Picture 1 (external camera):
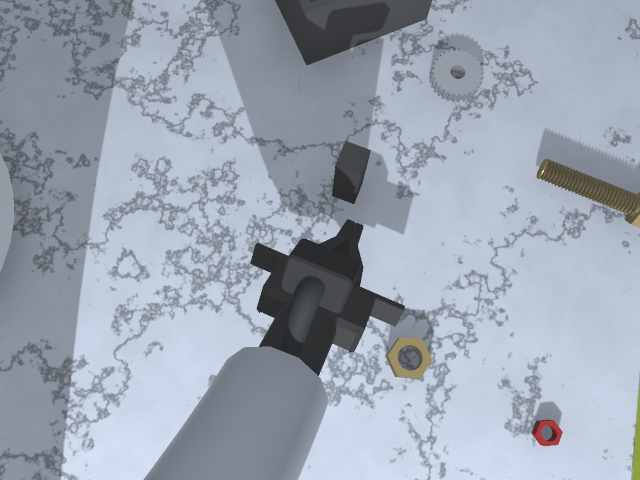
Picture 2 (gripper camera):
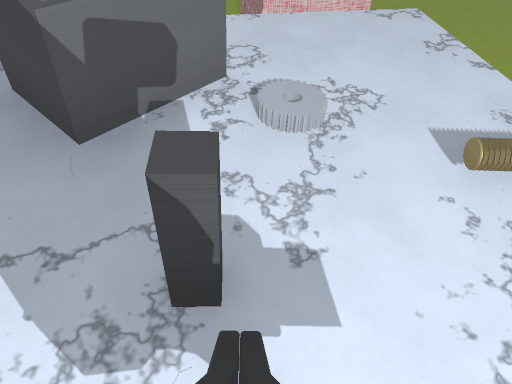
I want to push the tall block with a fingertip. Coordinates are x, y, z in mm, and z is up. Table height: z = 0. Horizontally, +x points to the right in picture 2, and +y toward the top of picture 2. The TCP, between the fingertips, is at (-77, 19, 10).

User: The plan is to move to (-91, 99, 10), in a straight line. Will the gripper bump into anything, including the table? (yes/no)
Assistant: yes
